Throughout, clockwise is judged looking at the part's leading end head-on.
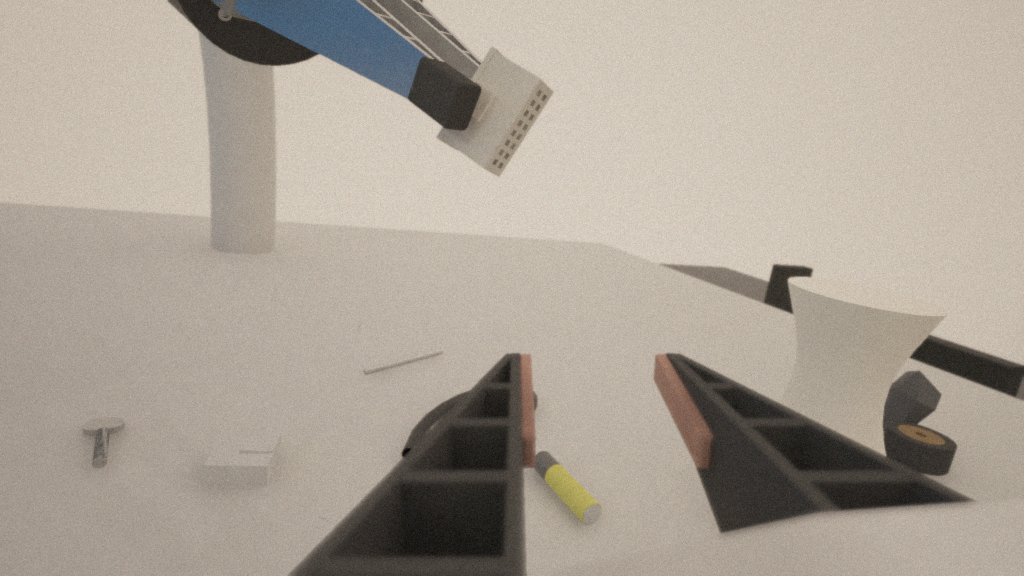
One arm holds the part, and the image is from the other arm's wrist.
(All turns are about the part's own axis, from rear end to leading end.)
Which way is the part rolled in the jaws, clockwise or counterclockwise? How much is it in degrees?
18.3° clockwise
